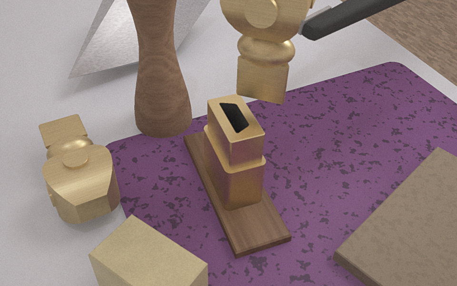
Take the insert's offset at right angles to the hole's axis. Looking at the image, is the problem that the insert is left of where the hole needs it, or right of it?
It's right of it.
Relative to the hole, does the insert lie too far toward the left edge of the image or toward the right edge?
It lies too far toward the right edge.
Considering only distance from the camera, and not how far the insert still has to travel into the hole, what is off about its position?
It is too far from the camera
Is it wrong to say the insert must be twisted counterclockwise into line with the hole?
Yes
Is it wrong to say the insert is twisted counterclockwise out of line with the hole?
No
